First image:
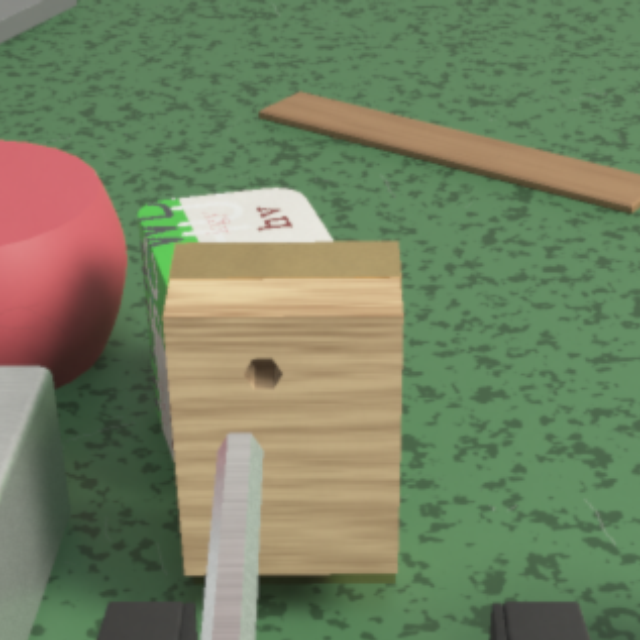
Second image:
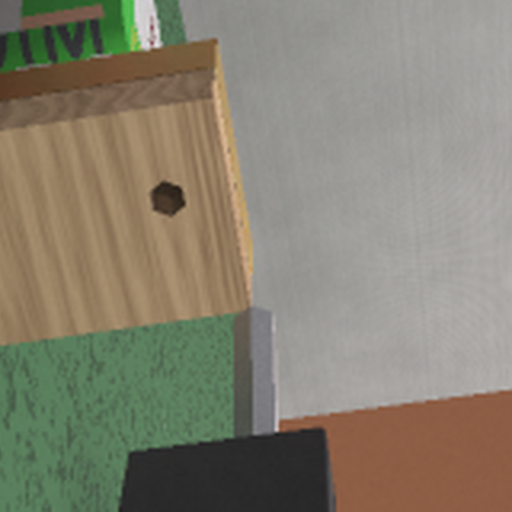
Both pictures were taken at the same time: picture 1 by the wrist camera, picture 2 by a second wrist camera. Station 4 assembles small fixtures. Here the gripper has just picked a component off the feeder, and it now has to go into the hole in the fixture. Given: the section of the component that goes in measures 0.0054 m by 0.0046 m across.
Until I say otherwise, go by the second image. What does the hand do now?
Move the component 12.6 mm to the left and 3.7 mm further from the camera. Then slide it straight in.
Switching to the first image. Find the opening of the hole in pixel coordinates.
[263, 374]
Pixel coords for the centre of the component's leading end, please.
[240, 449]
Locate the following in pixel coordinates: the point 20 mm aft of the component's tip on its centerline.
[234, 547]
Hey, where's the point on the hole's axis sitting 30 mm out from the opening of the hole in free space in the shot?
[255, 488]
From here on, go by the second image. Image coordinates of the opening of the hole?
[167, 199]
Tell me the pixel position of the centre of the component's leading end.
[254, 322]
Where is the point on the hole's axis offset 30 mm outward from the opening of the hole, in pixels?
[155, 297]
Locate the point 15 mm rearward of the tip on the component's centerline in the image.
[255, 389]
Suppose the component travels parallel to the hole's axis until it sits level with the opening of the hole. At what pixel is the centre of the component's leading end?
[254, 181]
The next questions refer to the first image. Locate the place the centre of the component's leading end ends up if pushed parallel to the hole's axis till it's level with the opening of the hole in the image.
[254, 290]
